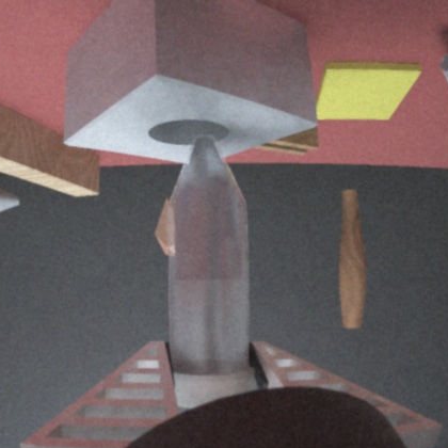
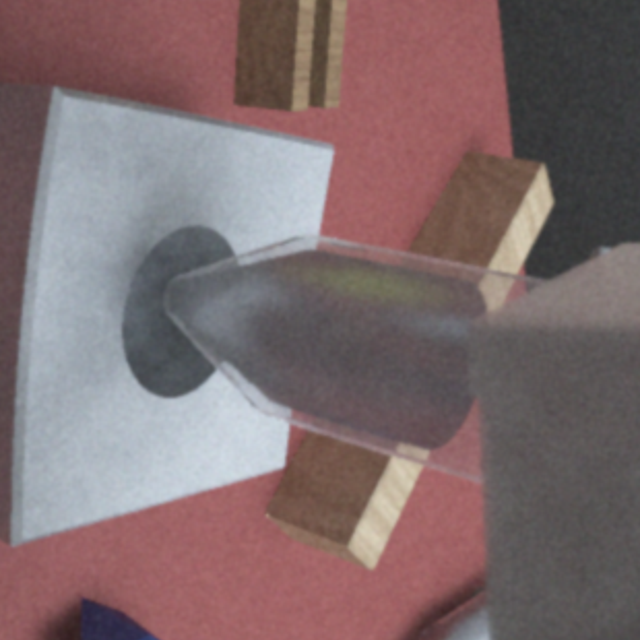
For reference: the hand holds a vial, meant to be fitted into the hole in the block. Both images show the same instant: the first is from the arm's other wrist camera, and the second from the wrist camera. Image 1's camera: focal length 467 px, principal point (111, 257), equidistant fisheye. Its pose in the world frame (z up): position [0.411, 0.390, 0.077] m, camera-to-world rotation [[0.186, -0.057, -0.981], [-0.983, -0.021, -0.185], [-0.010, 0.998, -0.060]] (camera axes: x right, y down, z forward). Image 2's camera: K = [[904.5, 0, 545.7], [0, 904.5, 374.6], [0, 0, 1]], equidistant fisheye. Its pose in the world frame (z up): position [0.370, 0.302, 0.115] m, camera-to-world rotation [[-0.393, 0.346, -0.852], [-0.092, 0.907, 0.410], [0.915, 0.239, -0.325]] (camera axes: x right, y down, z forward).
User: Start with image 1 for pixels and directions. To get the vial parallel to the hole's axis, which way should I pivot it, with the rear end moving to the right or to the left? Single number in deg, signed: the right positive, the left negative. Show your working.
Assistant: Leading end at (204, 137)
50 mm back along its center line: (209, 316)
If it were straight, that would be at (206, 316)
The difference has a component of 2.9 px to the right
At about 3.67 px/mm, that's 2.9 / 3.67 = 0.8 mm
Its rear end leans asin(0.8 / 50) = 1° that way, so its leading end points to the left
Answer: -1

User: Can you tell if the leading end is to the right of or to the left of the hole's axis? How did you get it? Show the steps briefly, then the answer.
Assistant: Leading end at (204, 137), hole at (188, 133)
Gap along the axis ≈ 1.7 mm
Pushed straight in, it lands at (203, 131)
Its miss has a component of 15.3 px to the right
Scale that way ≈ 3.5 px/mm
Offset = 15.3 / 3.5 = 4.4 mm
Answer: right

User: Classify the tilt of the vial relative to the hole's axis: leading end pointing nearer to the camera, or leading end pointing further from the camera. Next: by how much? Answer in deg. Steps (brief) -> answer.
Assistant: If it were straight, the vial would be seen about 72° from end-on
It's seen about 72° from end-on
Its rear end leans 72 - 72 = 0°
Answer: 0°

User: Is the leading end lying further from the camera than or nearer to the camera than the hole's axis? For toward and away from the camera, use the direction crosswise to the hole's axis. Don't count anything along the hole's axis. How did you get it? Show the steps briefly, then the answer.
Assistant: Image 1: leading end at (204, 137), hole at (188, 133)
Image 2: leading end at (177, 296), hole at (186, 312)
Let g be the gap along the axis, d the offset away from image 1's camera, and s the offset to the right in image 1
s ≈ 4.4 mm
In image 1 it looks 1.1 mm out along the axis: 0.95 g + 0.32 d - 0.01 s = 1.1
In image 2 it looks -1.7 mm across the axis (down is positive): -0.76 d - 0.65 s = -1.7
Solving: g = 1.7 mm, d = -1.5 mm
Answer: nearer
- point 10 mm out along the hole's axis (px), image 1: (189, 166)
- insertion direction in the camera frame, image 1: [0.01, -1.00, 0.06]
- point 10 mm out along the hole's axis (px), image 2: (241, 328)
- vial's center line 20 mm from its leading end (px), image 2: (299, 327)
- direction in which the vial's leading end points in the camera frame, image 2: [-0.92, -0.22, 0.33]
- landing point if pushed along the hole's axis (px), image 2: (168, 294)

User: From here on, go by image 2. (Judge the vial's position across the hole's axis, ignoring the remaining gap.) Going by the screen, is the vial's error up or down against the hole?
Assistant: The error is up on the screen.

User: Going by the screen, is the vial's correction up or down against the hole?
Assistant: The correction is down on the screen.

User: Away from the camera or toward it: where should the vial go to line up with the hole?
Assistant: Away from it
